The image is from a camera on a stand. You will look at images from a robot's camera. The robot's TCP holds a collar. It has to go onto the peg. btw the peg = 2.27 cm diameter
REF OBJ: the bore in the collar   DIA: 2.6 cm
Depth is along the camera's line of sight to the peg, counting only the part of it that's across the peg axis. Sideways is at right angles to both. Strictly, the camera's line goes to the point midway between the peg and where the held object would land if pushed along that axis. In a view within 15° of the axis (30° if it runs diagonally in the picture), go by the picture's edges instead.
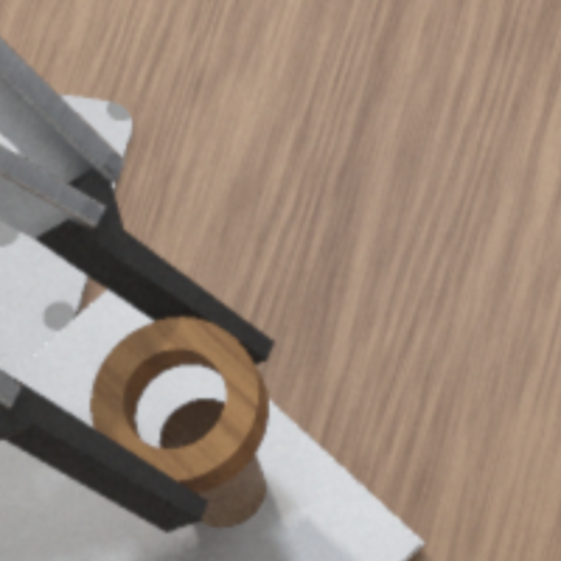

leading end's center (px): (186, 414)
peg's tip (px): (203, 438)
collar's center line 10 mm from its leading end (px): (177, 402)
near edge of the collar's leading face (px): (218, 486)
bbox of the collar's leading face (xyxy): [105, 335, 268, 494]
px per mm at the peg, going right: 3.9
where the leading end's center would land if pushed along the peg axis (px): (194, 431)
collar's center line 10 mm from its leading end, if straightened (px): (179, 397)

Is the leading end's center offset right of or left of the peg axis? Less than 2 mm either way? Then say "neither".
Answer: neither

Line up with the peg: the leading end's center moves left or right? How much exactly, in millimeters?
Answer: right, 1 mm

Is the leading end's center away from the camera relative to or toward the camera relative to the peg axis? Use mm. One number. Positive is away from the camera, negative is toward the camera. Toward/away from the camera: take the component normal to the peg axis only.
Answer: 3

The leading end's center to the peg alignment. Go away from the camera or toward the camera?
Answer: toward

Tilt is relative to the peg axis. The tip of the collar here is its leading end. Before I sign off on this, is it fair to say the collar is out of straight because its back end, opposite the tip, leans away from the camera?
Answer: No
